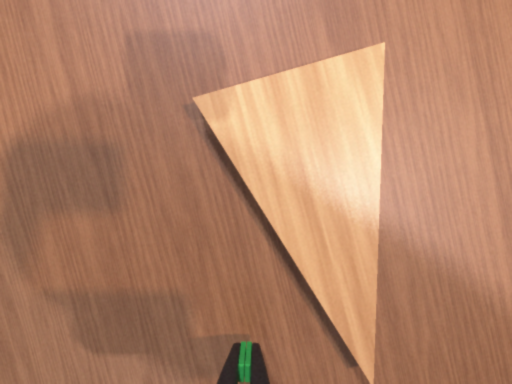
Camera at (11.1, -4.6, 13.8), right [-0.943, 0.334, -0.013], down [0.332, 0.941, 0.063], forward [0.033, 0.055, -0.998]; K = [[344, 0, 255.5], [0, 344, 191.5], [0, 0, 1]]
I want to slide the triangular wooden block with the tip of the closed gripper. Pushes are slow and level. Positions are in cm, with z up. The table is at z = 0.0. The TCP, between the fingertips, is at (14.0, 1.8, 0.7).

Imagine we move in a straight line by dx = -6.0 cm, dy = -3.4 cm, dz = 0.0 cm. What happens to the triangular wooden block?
It slides, and turns counterclockwise by about 35° (seen from above).
